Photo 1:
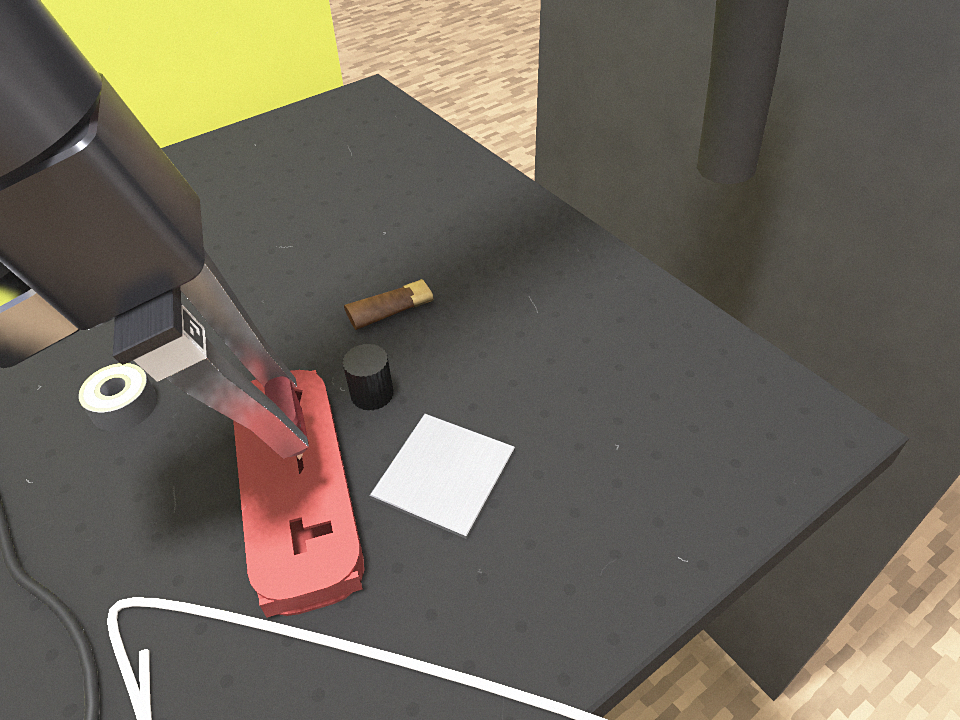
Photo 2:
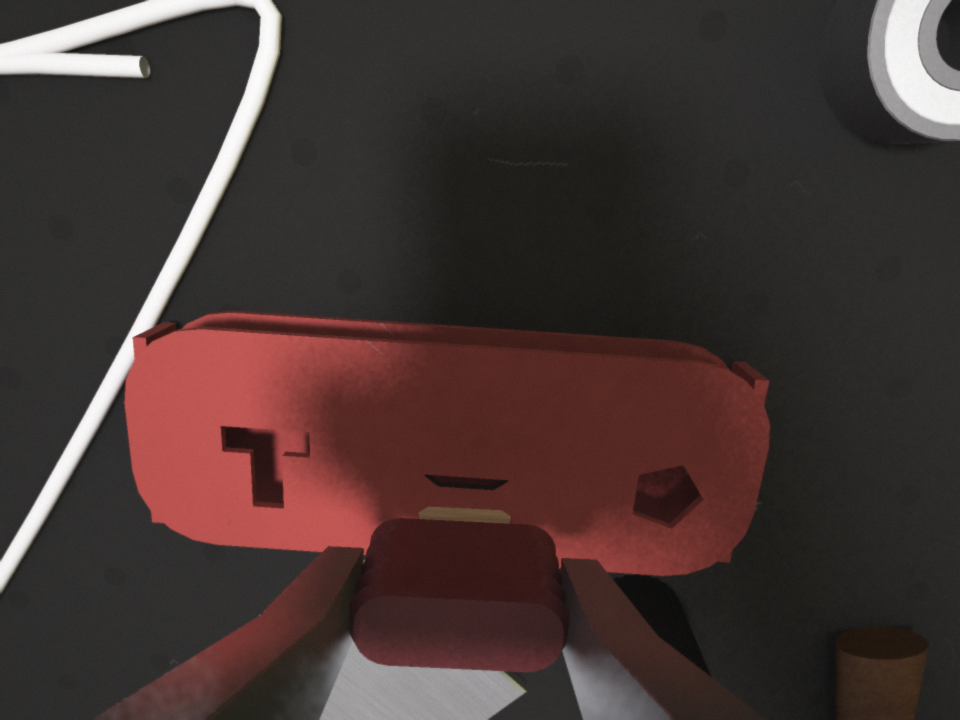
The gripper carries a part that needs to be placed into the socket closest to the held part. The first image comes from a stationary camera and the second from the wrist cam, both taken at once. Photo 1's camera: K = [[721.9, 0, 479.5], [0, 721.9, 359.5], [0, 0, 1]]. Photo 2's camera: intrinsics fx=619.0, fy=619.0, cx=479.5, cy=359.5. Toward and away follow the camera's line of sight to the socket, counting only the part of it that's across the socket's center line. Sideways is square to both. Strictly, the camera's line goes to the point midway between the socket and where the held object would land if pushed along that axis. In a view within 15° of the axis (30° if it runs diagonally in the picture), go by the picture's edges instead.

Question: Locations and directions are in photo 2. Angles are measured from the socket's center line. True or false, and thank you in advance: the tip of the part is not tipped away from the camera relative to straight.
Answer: False
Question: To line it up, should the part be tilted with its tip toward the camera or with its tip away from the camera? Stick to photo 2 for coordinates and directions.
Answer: Tilt it 3° with its tip toward the camera.
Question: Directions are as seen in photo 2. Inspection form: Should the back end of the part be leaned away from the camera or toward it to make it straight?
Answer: The back end should be leaned 3° away from the camera.
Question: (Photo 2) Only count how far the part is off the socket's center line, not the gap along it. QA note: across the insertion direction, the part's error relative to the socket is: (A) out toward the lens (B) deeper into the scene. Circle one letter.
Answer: B
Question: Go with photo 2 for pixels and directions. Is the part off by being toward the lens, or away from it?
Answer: Away from the lens, 2.0 mm.
